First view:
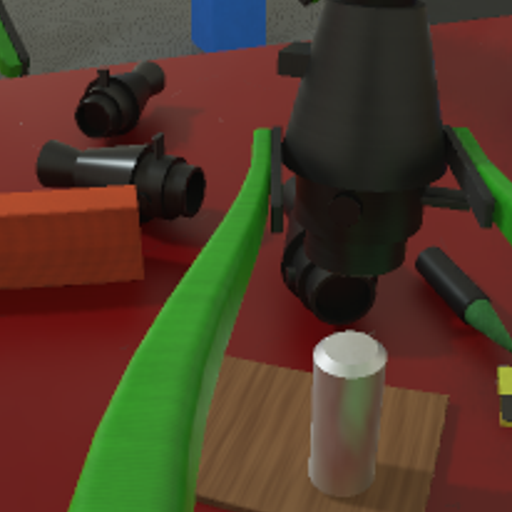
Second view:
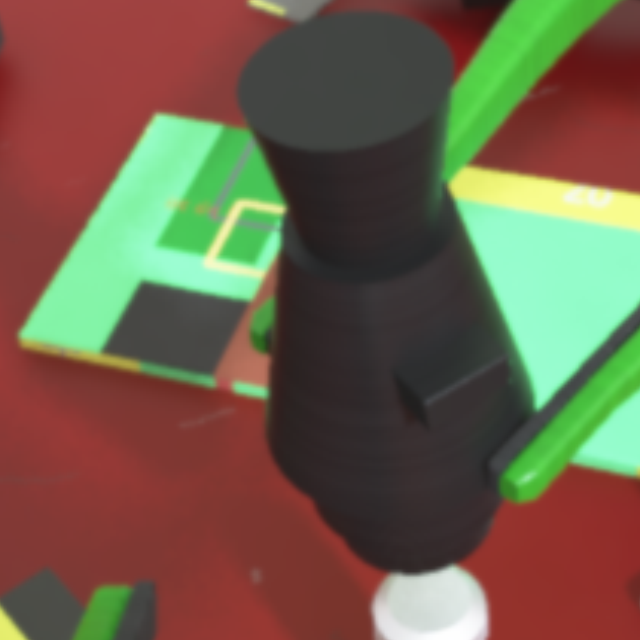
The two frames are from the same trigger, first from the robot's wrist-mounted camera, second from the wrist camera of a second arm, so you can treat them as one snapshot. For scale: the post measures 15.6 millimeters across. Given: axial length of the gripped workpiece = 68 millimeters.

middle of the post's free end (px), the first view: [350, 347]
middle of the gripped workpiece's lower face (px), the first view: [354, 253]
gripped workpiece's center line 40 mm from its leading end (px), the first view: [371, 56]
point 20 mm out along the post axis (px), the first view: [355, 268]
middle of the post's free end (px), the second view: [429, 598]
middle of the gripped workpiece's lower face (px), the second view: [416, 510]
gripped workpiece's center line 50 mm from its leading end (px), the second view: [368, 221]
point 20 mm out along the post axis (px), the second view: [426, 510]
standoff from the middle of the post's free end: 22.2 mm
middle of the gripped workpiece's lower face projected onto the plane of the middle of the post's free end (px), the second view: [419, 609]
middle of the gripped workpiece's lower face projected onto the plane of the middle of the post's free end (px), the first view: [349, 341]
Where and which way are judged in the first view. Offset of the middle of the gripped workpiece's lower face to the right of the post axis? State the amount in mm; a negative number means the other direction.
-0.3
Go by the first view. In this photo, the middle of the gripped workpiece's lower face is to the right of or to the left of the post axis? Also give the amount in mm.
left, 0.3 mm
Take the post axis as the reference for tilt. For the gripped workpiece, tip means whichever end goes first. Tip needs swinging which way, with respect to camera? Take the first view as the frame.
Away from the camera.
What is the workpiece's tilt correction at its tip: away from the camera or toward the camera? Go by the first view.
The tip needs 4° away from the camera.
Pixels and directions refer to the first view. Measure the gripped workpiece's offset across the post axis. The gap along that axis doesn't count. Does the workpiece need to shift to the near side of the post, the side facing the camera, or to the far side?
near
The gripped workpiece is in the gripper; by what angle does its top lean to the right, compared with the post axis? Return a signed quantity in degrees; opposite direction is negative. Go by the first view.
+2
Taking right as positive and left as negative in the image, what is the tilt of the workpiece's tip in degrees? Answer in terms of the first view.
-2°
